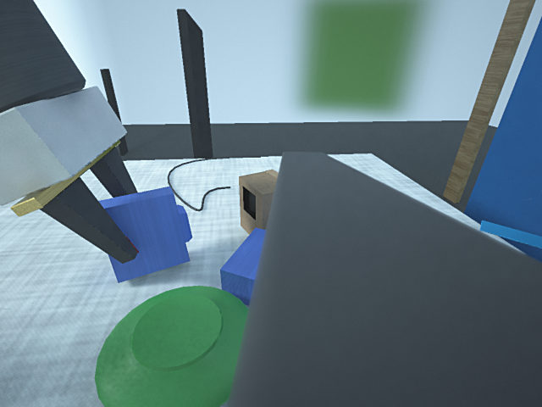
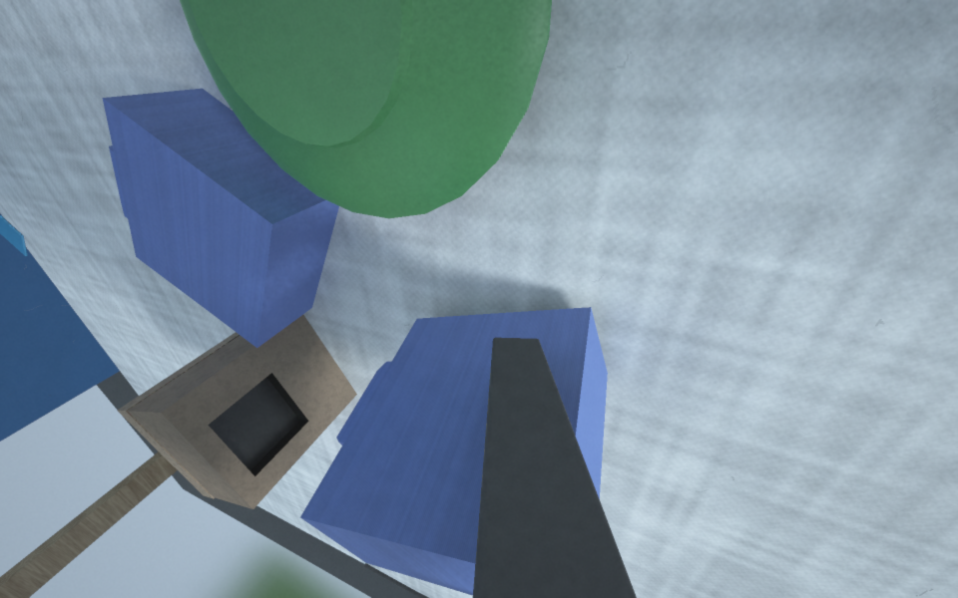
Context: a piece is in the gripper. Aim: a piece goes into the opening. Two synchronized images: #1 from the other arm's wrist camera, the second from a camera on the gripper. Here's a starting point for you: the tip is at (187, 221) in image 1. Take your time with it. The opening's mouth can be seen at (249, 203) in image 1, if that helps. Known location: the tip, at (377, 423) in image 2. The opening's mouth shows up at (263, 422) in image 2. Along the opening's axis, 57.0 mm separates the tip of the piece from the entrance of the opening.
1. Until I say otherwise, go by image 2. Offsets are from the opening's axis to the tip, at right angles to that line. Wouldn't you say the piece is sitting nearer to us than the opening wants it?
No
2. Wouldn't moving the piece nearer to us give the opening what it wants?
Yes
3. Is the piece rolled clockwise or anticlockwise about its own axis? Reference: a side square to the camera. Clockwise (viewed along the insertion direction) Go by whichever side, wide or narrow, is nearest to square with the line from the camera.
Clockwise
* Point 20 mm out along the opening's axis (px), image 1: (229, 208)
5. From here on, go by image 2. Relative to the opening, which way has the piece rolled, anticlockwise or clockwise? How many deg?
Anticlockwise, 10°
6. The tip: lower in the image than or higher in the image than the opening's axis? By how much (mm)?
Higher, 2 mm
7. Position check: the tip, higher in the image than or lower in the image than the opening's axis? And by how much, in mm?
Higher, 2 mm
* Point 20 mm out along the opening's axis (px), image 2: (296, 425)
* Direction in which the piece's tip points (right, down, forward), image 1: [0.90, -0.24, 0.36]
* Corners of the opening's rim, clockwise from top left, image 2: (207, 424), (272, 372), (309, 421), (255, 476)
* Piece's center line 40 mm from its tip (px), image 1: (135, 234)
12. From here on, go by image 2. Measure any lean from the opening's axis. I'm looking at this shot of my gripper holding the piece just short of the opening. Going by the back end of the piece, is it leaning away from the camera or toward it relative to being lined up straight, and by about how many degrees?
Away from the camera, 7°
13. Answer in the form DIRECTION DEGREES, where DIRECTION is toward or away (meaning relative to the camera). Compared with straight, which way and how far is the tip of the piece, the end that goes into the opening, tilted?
toward 7
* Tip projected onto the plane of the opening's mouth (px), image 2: (268, 417)
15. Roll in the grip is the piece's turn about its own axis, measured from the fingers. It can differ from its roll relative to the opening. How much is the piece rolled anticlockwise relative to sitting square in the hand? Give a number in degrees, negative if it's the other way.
10
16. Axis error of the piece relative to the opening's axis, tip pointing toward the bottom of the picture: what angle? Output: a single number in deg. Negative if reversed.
-1
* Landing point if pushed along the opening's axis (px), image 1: (249, 205)
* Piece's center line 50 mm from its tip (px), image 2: (549, 439)
